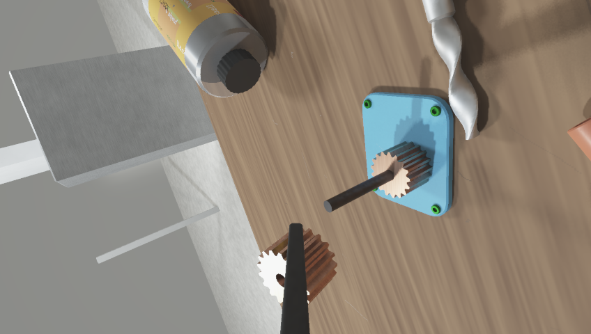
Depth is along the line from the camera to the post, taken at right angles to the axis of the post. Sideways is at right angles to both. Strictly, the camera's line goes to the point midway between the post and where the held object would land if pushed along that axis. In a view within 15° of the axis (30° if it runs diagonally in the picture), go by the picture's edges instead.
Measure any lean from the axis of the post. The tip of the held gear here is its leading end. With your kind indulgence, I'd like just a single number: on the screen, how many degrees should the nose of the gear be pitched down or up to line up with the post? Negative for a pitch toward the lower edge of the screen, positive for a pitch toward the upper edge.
-8.6°
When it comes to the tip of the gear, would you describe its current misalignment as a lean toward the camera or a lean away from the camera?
Away
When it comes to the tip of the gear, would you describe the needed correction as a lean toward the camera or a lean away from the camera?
Toward
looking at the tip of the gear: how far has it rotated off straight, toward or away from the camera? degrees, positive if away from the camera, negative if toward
+13.5°
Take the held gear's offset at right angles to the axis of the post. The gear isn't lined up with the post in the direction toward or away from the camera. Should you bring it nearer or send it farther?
Farther
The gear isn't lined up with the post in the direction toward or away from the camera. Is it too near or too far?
Too near
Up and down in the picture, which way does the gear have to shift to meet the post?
Up
